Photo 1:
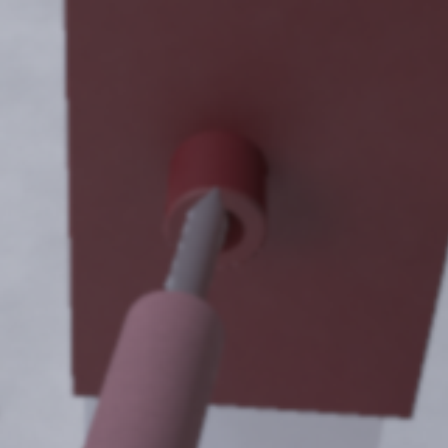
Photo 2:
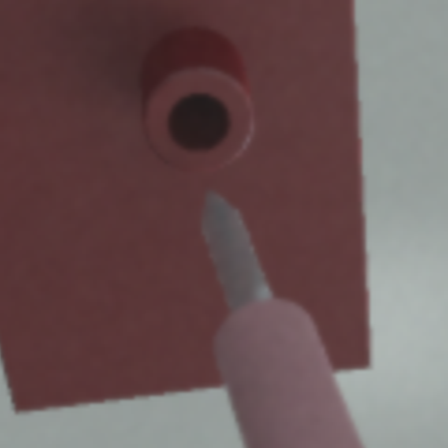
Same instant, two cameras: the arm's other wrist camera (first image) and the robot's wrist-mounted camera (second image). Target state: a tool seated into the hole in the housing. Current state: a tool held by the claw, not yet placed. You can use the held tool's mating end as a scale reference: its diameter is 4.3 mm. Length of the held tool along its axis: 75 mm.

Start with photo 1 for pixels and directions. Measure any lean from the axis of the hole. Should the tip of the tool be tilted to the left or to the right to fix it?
The tip should be tilted to the left.
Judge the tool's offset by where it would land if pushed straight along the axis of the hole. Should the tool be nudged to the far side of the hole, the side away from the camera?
Yes
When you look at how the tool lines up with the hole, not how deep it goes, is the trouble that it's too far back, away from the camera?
No
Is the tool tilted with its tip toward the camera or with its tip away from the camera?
It's tilted 5° with its tip away from the camera.
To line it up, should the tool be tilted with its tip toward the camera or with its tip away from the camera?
Tilt it 5° with its tip toward the camera.
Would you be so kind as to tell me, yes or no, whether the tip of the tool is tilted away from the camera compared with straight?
Yes
